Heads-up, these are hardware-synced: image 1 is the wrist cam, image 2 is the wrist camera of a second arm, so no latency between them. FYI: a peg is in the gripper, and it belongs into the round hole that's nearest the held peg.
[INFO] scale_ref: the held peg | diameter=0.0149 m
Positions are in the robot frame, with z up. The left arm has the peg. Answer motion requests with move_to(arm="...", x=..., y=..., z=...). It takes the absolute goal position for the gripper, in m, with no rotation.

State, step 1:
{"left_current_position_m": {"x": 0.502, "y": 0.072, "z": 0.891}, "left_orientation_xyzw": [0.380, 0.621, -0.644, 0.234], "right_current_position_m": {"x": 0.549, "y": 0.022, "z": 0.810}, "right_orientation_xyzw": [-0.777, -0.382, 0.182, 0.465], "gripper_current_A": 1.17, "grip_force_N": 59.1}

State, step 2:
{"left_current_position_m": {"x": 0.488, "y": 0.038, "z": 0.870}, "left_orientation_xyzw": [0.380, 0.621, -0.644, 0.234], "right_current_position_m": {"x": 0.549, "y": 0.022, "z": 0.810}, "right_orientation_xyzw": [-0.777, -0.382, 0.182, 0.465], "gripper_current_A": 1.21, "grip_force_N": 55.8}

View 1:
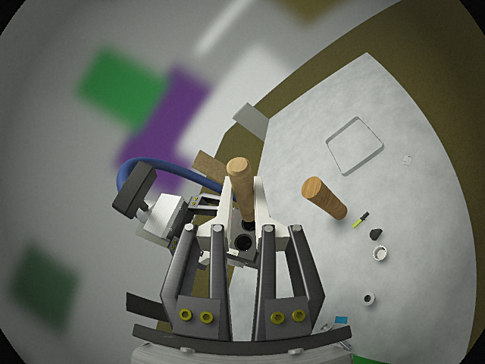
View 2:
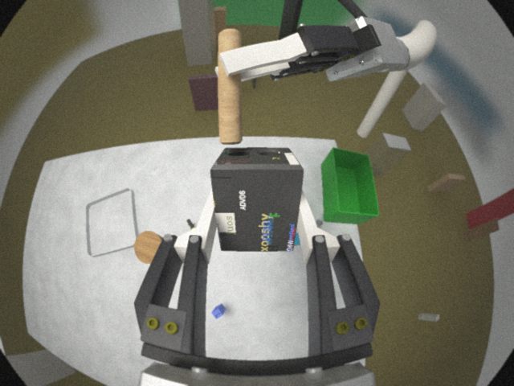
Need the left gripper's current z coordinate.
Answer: 0.870
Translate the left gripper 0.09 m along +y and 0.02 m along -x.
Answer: move_to(arm="left", x=0.468, y=0.128, z=0.870)
